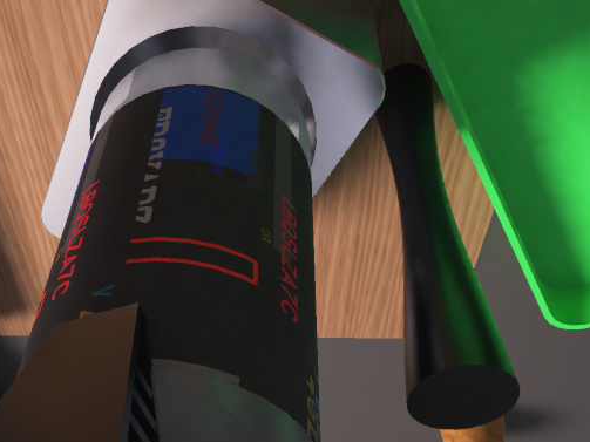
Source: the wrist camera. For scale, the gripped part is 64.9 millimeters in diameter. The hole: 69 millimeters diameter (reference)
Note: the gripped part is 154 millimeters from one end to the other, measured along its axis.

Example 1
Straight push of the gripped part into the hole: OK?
Yes. It's lined up and straight, so guide it straight in.
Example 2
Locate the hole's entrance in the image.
[201, 147]
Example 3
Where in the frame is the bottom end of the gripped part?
[202, 156]
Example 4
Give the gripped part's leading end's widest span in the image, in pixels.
201
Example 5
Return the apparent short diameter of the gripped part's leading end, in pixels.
183
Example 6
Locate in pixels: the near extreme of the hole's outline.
[218, 27]
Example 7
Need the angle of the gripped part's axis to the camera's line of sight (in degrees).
32
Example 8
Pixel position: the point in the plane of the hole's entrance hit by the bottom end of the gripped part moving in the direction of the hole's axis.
[202, 151]
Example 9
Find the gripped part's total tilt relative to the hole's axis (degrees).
0
